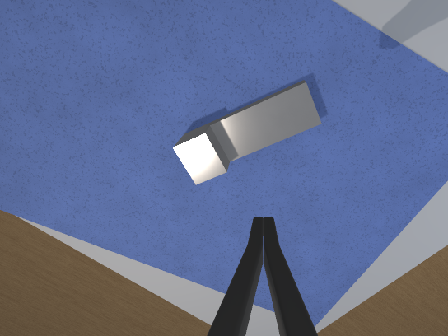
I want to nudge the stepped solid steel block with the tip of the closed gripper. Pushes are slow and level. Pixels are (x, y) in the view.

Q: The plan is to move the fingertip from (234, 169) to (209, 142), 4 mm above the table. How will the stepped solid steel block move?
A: It slides, and turns clockwise by about 25° (seen from above).
